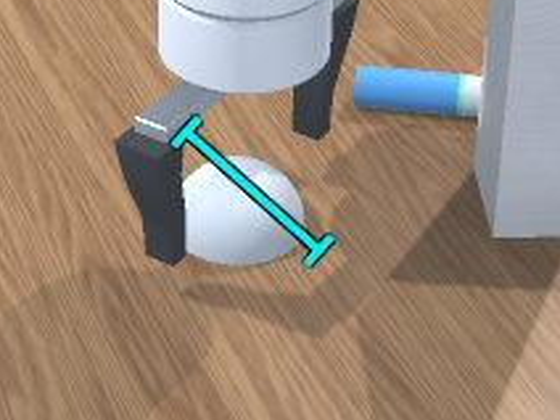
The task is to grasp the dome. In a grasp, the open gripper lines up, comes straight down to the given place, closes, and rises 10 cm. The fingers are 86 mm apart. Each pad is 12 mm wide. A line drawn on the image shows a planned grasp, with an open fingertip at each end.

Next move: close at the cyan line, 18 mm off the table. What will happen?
It slips out of the fingers as they lift.
